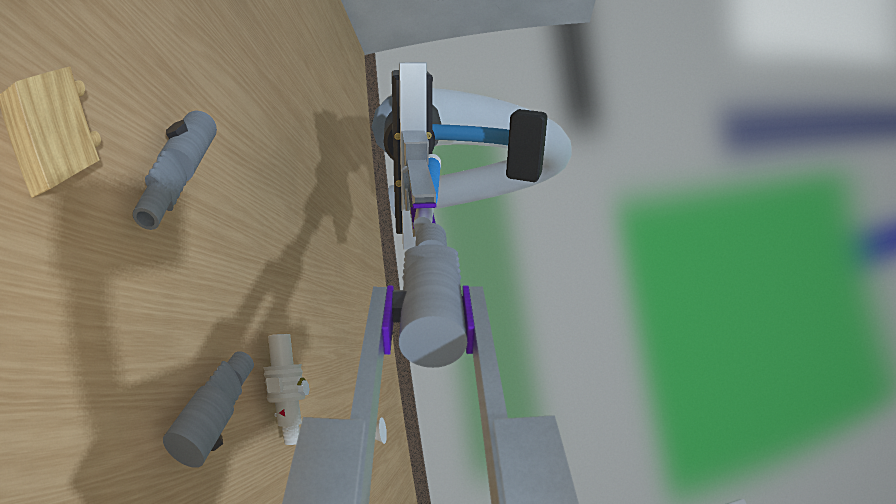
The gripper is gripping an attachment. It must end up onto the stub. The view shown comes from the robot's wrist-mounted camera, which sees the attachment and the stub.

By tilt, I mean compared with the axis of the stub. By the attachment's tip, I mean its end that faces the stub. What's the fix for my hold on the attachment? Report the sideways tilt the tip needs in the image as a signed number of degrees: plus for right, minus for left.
3°

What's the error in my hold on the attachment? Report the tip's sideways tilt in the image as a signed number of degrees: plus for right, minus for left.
-3°

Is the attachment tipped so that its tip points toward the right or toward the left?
Its tip points toward the left.

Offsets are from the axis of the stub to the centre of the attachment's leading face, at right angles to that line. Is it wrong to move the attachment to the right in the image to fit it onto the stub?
Yes

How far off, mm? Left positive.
-4 mm

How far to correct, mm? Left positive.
4 mm

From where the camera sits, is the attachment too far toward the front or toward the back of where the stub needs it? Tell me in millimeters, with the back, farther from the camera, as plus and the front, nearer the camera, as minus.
+2 mm

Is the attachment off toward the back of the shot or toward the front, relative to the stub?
Toward the back
